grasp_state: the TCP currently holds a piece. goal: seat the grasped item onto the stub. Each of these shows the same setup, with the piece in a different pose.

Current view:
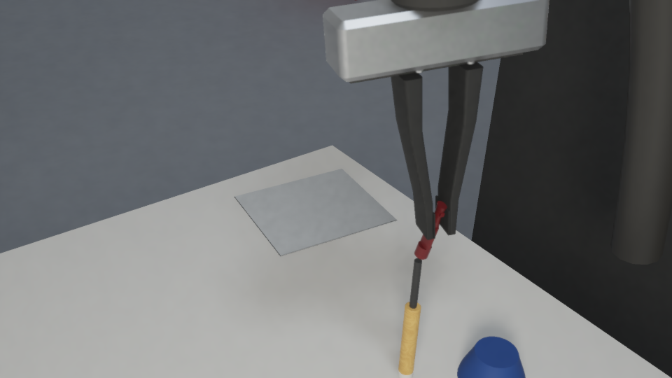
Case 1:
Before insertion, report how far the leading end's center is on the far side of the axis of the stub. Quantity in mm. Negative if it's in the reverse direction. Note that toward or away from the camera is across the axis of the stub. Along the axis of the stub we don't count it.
0.0
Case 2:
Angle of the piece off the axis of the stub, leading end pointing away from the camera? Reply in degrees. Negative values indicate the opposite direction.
2
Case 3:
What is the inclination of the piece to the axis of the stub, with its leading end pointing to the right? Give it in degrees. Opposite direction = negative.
-13
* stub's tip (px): (418, 260)

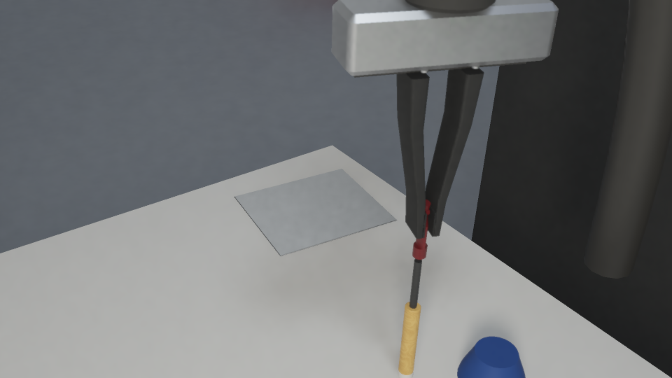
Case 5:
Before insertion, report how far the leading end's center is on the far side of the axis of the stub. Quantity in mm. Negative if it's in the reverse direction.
1.3
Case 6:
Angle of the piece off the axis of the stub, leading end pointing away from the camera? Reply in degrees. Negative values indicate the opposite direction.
2
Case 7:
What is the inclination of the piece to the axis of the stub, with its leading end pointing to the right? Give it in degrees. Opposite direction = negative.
0
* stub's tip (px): (418, 260)

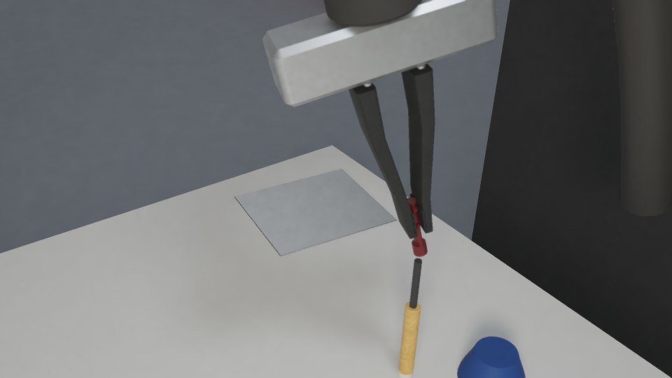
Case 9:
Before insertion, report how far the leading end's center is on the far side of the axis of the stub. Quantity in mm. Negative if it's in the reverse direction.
-2.5
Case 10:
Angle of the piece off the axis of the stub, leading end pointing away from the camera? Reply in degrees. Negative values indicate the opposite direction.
6
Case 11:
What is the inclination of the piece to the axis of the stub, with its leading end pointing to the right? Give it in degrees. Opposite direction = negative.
13
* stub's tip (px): (418, 260)

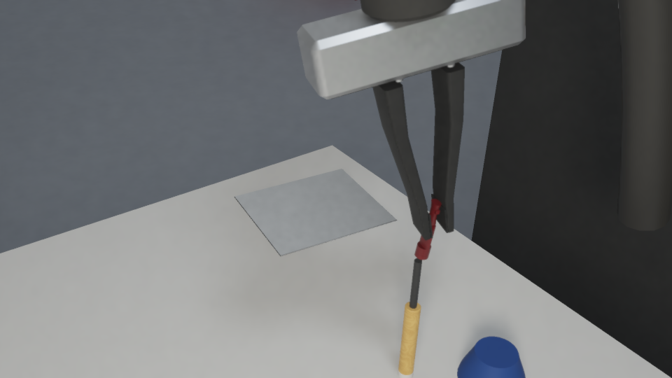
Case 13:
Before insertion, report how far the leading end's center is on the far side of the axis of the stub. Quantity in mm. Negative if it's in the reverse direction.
-0.4
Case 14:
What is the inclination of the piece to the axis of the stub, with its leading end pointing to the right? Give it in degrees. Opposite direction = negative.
-7
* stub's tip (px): (418, 260)

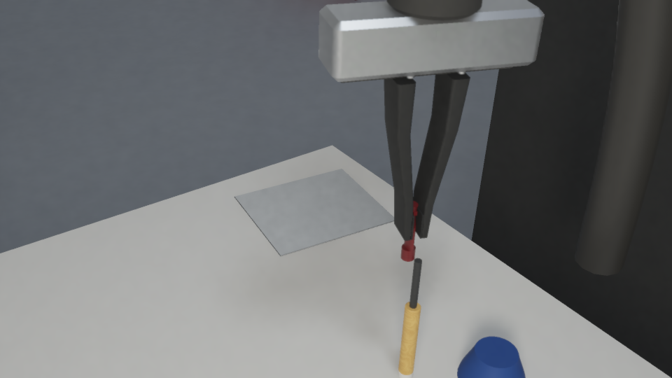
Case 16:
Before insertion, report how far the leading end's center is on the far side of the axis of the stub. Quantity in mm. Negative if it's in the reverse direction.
1.8
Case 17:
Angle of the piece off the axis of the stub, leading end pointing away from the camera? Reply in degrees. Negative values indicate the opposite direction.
0
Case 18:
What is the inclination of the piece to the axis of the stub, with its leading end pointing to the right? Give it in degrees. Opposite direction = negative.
0
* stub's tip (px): (418, 260)

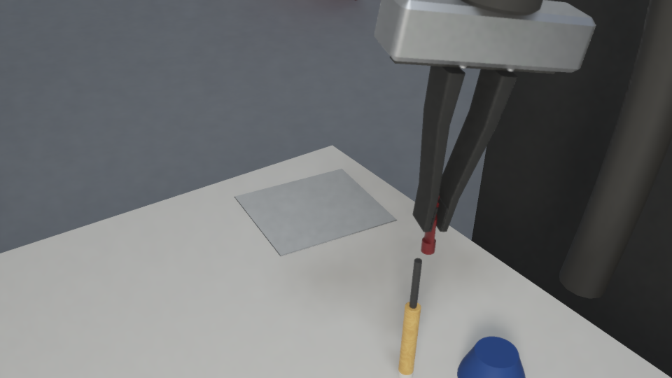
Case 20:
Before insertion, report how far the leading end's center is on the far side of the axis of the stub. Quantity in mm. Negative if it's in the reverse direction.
9.7
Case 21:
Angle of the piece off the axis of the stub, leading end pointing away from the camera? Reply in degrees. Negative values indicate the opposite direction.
-3
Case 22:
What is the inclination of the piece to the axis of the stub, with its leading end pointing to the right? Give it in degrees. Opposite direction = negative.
0
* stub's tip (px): (418, 260)

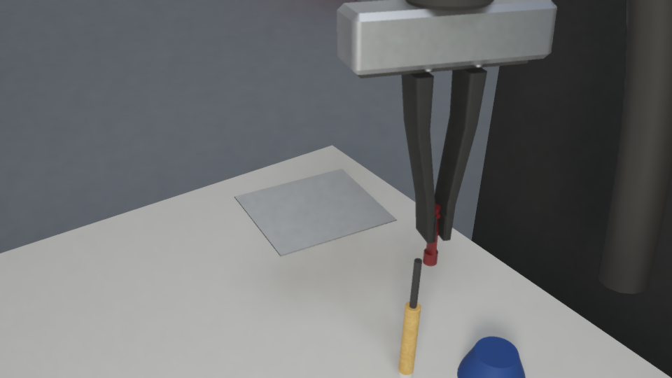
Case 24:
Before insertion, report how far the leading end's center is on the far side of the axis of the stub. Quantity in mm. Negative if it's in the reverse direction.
-0.8
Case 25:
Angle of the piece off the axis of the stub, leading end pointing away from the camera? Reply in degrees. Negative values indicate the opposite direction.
-2
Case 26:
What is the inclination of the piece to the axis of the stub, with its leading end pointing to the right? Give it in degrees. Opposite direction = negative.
1
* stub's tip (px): (418, 260)

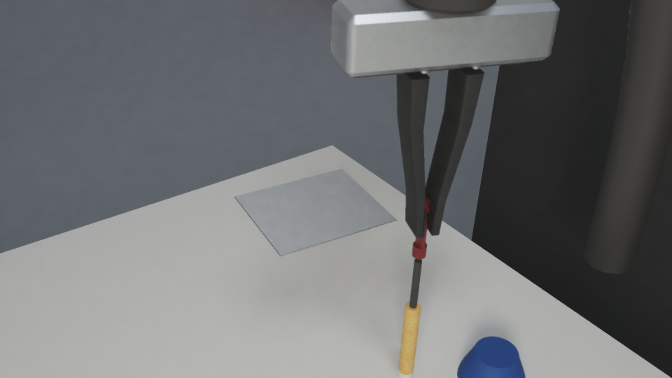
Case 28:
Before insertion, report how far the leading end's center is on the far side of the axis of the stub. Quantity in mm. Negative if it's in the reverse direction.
0.0
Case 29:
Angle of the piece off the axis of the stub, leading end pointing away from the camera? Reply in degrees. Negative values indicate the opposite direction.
0
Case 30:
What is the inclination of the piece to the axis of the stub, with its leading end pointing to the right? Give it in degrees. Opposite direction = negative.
0
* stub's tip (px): (418, 260)
